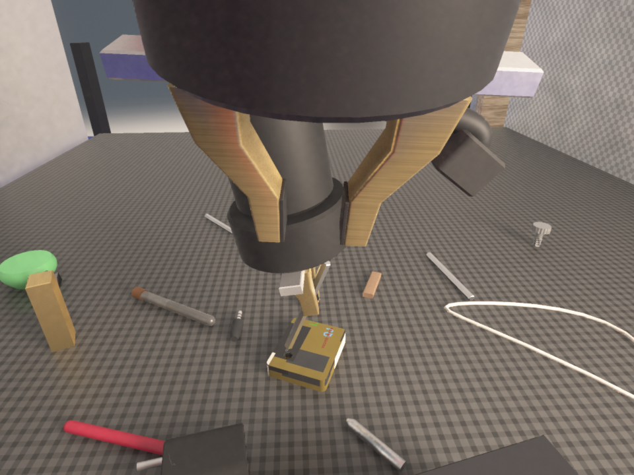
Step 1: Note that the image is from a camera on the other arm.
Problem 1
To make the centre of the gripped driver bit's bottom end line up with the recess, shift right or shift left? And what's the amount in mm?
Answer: 0.7 mm left
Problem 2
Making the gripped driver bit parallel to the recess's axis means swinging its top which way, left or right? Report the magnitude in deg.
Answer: 18° left
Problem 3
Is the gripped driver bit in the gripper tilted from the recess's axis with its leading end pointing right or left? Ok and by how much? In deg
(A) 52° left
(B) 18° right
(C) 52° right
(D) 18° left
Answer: D
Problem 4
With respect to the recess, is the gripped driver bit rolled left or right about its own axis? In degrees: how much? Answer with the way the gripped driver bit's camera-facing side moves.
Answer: Can't tell exactly from this view: probably between 6° right and 45° right. A closer look or another angle would help.
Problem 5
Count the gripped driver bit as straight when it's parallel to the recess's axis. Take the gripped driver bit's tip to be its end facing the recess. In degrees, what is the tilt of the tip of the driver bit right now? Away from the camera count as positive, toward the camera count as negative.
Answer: +8°
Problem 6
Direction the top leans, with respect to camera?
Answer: Toward the camera.
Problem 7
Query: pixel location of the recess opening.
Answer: [287, 355]
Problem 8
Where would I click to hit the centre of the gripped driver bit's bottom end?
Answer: [288, 346]
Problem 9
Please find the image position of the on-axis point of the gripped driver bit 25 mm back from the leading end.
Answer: [298, 323]
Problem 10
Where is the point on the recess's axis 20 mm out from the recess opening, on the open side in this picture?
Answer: [287, 335]
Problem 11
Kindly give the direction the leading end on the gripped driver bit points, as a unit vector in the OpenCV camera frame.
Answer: [-0.32, 0.79, 0.53]
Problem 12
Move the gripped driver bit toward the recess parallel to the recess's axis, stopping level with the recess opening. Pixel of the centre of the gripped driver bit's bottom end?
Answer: [288, 355]
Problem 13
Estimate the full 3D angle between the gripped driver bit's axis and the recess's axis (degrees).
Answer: 20
